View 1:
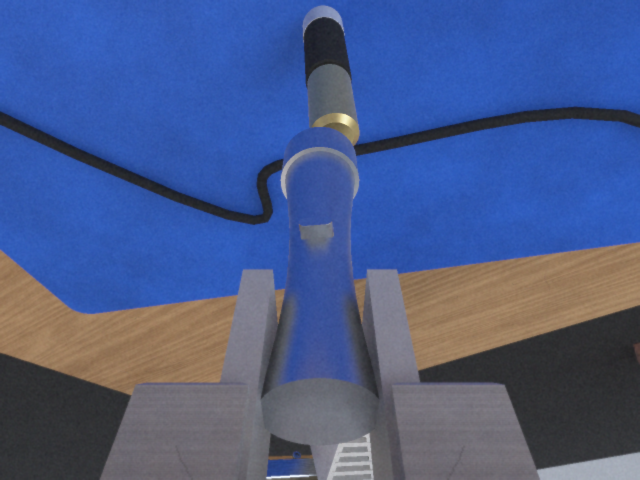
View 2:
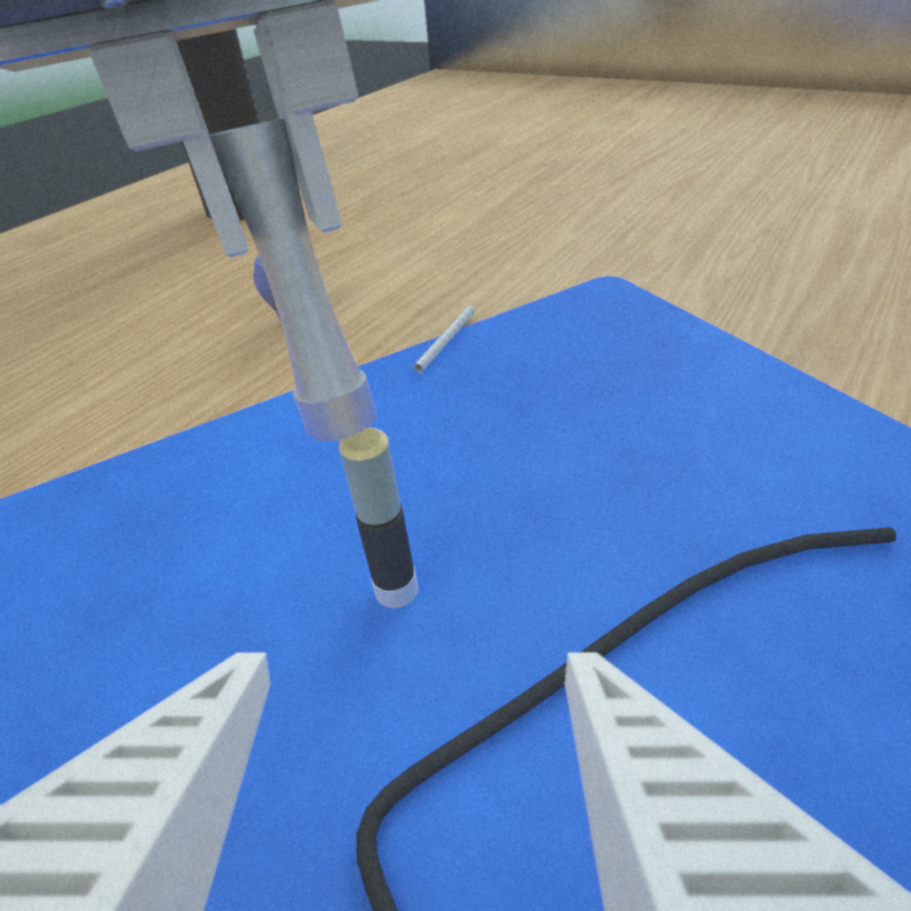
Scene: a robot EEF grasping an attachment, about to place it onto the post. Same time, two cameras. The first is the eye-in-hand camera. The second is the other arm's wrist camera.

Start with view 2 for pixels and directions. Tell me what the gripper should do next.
Swing the attachment's back end 4 degrees to the right and 11 degrees nearer to the camera, pivoting on its leading end. Move the attachment 5.1 mm to the right and 1.6 mm further from the camera. Then guide it straight on.
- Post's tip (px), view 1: (335, 138)
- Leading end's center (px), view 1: (320, 160)
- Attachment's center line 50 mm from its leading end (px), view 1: (320, 270)
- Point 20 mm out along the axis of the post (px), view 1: (339, 180)
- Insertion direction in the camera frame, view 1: [-0.04, -0.76, 0.64]
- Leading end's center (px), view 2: (341, 422)
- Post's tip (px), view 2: (362, 438)
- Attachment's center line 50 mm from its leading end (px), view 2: (290, 263)
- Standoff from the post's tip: 9.4 mm
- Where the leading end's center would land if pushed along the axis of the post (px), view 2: (347, 445)
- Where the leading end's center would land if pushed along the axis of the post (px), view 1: (318, 141)

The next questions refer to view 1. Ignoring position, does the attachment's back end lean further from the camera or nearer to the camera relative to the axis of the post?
Nearer

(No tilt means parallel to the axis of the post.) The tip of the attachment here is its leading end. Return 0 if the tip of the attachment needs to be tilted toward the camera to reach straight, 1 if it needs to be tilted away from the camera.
0
